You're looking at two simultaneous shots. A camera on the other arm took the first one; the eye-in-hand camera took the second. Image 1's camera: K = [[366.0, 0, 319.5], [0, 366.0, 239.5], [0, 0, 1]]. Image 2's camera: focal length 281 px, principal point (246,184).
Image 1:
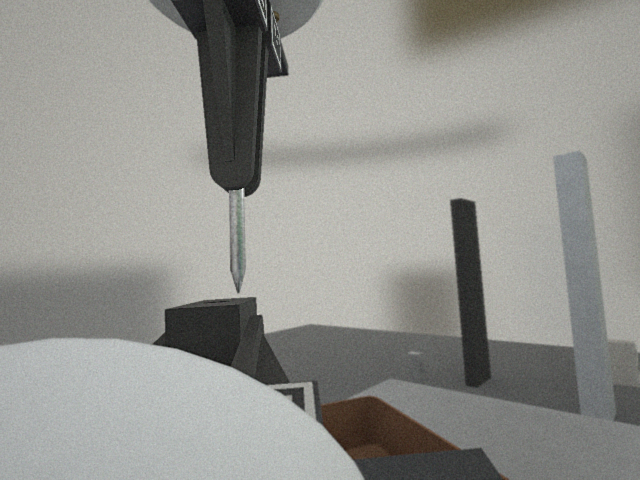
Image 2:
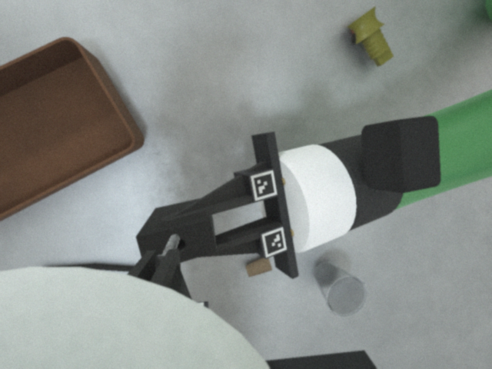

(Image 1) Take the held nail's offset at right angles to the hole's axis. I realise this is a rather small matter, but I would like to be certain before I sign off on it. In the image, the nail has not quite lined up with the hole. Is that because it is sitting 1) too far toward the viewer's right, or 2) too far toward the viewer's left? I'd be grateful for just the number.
1
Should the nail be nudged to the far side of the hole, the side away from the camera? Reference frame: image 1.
Yes
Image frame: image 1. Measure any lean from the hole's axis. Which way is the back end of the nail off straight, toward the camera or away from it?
Away from the camera, by 3°.
